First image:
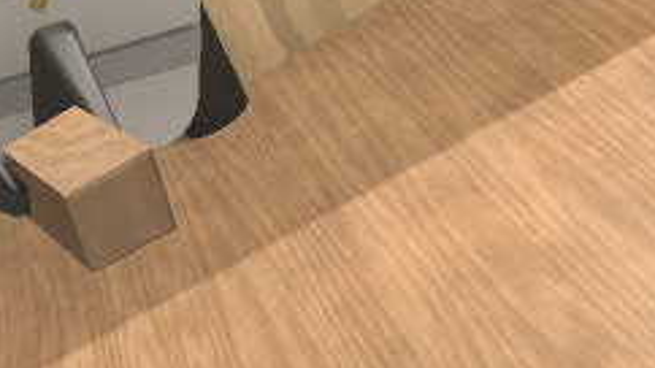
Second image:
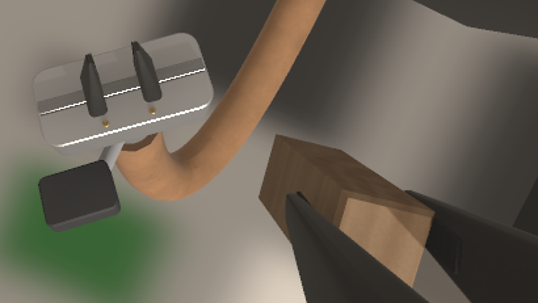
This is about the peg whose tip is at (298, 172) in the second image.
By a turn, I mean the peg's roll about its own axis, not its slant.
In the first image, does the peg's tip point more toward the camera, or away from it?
Toward
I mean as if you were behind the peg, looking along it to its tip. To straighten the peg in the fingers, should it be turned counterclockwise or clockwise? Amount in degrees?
15.2° counterclockwise
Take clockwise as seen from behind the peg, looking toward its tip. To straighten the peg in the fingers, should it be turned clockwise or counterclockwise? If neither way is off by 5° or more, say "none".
Counterclockwise
